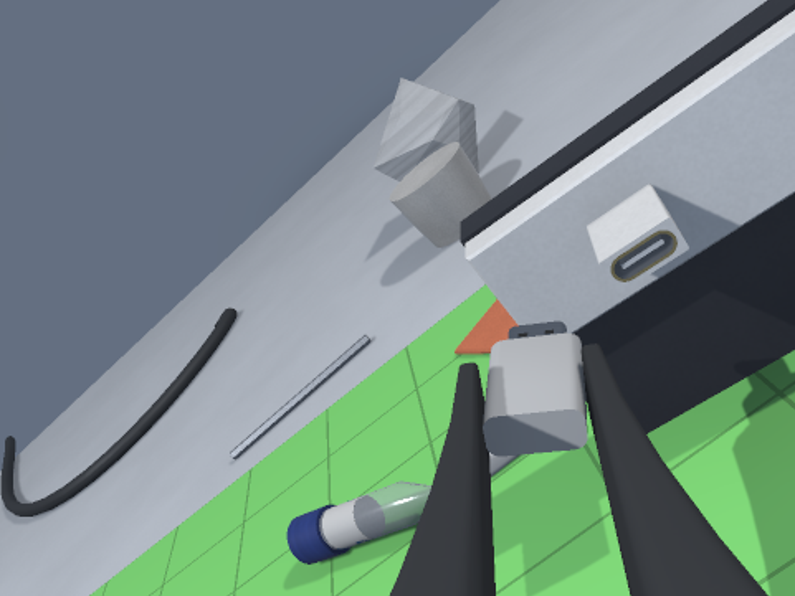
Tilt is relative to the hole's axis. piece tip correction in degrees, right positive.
-4.4
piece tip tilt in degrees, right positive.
4.4
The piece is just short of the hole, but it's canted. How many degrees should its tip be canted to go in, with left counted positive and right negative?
+4.4°
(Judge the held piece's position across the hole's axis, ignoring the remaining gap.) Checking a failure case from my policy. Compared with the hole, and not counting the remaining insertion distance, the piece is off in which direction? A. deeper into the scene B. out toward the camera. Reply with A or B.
A
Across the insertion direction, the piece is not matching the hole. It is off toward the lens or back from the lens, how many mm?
Back from the lens, 4 mm.
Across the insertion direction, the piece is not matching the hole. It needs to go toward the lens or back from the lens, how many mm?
Toward the lens, 4 mm.
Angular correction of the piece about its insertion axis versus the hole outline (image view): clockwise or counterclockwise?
counterclockwise
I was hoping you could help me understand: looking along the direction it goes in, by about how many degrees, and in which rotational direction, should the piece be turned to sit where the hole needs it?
27.0° counterclockwise
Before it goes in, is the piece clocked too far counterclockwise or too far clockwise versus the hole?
clockwise
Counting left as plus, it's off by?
17 mm
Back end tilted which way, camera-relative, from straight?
Toward the camera.
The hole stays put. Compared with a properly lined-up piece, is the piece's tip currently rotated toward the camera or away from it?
The tip is rotated 1.7° away from the camera.
